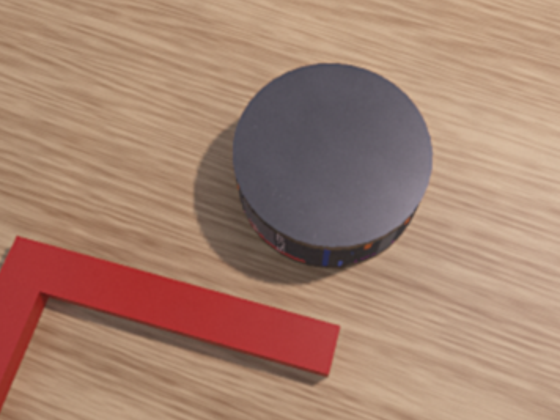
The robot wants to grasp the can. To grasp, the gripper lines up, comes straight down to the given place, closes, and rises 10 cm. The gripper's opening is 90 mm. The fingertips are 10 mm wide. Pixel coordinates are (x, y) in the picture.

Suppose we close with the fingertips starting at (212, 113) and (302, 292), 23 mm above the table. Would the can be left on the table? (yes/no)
yes
